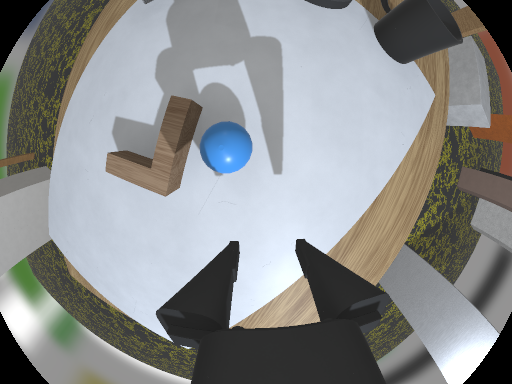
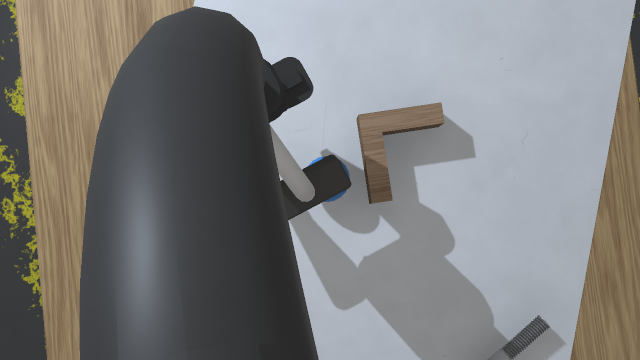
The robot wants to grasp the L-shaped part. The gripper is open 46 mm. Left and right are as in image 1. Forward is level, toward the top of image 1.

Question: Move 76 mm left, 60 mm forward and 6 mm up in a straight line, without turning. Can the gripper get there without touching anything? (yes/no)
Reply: yes
